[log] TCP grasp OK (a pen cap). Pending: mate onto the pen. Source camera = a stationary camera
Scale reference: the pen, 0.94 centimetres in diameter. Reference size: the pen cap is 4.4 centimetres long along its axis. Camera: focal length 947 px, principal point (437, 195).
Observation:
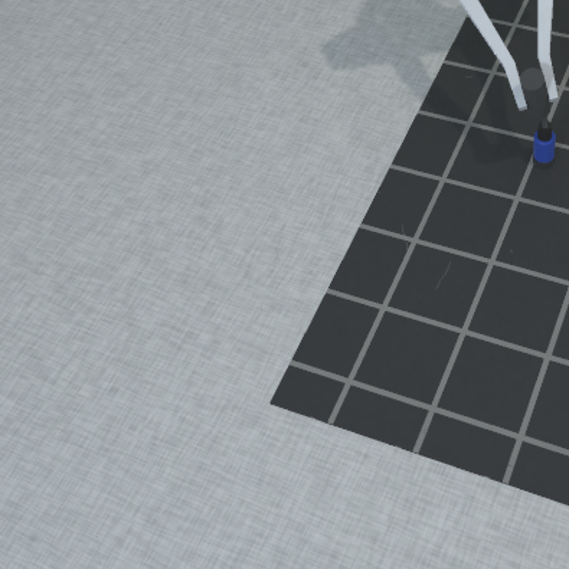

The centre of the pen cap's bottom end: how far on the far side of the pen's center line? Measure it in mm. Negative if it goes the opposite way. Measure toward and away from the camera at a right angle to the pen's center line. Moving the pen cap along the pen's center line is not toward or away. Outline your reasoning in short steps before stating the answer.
Bottom at (539, 108), pen at (545, 118)
Gap along the axis ≈ 7.5 mm
Pushed straight on, it lands at (539, 116)
Its miss has a component of 1.6 px away from the camera
Scale that way ≈ 1.2 px/mm
Offset = 1.6 / 1.2 = 1.3 mm
So: 1.3

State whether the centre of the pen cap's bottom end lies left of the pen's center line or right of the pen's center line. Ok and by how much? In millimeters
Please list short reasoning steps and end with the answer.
Bottom at (539, 108), pen at (545, 118)
Gap along the axis ≈ 7.5 mm
Pushed straight on, it lands at (539, 116)
Its miss has a component of 6.1 px left
Scale that way ≈ 1.6 px/mm
Offset = 6.1 / 1.6 = 3.8 mm
So: 3.8 mm left

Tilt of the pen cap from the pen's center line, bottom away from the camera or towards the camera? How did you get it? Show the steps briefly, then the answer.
Bottom at (539, 108)
30 mm back along its center line: (534, 88)
If it were straight, that would be at (540, 74)
The difference has a component of 12.0 px towards the camera
At about 1.22 px/mm, that's 12.0 / 1.22 = 9.8 mm
Its upper end leans asin(9.8 / 30) = 19° that way, so its bottom points away from the camera
So: Away

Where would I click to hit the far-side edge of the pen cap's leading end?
(539, 98)

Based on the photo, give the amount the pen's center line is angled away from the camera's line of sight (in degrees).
42

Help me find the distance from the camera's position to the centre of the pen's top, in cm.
60.0 cm

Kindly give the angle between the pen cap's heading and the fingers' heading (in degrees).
74

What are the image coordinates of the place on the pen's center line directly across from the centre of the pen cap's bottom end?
(545, 110)
